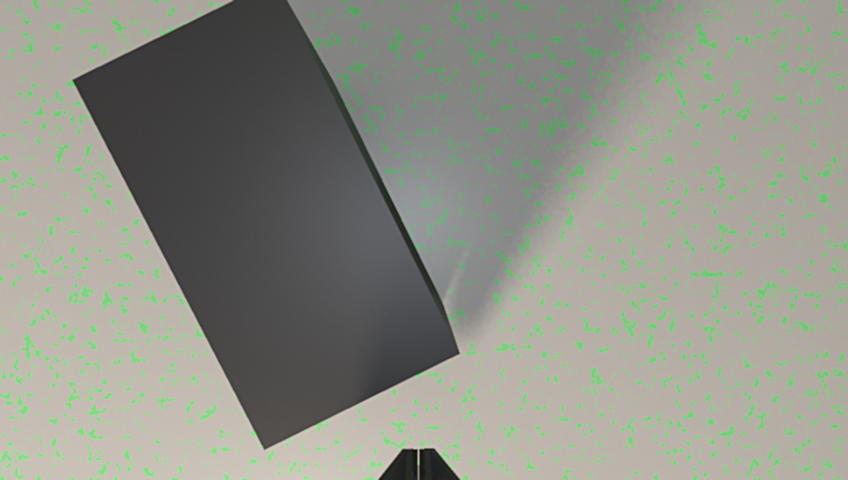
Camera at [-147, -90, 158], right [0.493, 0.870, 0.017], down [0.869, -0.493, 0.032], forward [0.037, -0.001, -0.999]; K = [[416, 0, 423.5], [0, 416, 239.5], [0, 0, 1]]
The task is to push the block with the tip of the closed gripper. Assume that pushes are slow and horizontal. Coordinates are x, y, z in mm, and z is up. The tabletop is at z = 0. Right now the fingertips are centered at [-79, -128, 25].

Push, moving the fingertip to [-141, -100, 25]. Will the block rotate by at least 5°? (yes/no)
yes

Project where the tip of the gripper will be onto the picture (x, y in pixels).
[397, 258]

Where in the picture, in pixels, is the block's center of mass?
[307, 221]

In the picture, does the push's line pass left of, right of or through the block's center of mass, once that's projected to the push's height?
Right of it

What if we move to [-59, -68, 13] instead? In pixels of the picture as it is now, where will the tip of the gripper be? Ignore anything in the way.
[591, 413]
